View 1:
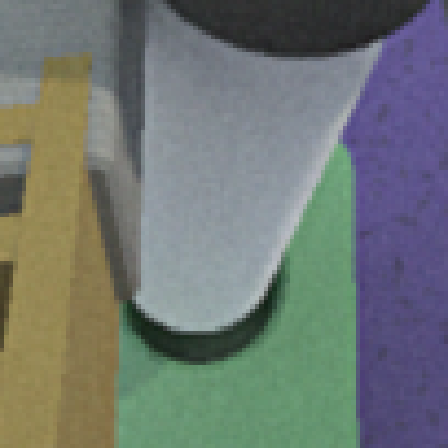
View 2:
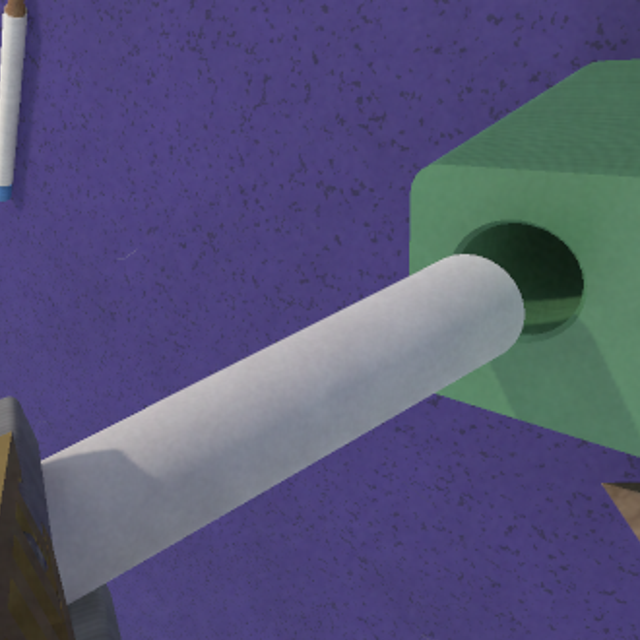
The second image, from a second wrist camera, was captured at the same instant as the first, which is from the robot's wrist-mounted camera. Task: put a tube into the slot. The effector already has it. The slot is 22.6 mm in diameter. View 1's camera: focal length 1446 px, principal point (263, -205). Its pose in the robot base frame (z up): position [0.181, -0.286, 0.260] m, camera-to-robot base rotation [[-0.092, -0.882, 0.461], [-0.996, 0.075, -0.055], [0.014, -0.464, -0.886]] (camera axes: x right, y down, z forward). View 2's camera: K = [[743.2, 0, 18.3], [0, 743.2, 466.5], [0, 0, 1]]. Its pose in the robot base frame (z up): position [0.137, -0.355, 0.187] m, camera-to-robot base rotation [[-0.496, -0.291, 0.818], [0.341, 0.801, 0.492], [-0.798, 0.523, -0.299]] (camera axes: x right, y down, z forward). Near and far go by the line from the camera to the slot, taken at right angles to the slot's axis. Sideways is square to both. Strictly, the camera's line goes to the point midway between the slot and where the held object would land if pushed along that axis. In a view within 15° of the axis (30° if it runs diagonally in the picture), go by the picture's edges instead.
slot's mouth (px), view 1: (198, 277)
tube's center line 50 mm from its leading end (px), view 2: (267, 416)
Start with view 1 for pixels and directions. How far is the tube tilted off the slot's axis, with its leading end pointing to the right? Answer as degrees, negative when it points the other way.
-5
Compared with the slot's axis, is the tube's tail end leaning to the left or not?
no
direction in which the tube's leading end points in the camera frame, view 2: [0.85, -0.43, 0.30]
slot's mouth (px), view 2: (512, 283)
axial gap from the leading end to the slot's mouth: 10 mm
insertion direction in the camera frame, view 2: [0.80, -0.52, 0.30]
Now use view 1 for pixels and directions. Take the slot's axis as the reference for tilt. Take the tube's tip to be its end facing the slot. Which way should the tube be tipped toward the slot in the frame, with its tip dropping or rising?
rising
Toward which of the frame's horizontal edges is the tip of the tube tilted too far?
Toward the bottom edge
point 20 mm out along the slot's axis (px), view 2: (445, 333)
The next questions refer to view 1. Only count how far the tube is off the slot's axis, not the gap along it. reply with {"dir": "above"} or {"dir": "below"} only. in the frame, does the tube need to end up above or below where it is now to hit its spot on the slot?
{"dir": "below"}
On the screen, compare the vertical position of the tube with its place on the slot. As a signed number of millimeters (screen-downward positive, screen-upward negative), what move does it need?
+2 mm
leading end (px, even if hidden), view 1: (196, 252)
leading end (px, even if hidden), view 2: (471, 306)
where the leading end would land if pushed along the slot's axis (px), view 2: (504, 282)
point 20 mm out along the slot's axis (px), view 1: (194, 250)
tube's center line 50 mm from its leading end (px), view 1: (228, 132)
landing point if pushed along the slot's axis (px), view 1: (198, 265)
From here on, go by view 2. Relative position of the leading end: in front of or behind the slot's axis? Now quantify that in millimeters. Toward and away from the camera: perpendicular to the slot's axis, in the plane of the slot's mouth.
behind, 1 mm
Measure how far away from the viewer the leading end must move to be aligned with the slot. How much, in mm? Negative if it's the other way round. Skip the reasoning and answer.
-1
